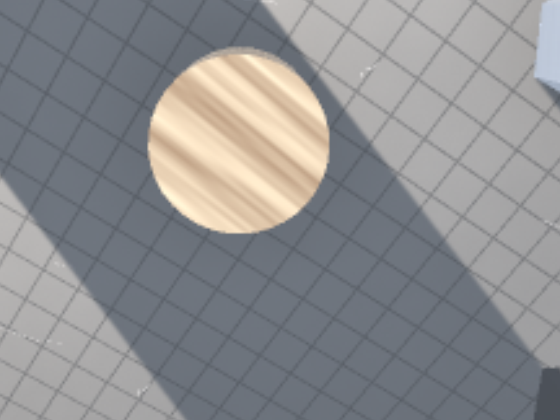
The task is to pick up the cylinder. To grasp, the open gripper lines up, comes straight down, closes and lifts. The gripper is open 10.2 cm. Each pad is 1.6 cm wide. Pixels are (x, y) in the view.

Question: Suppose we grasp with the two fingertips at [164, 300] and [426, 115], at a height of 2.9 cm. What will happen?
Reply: A finger catches its edge, and pushes it aside.
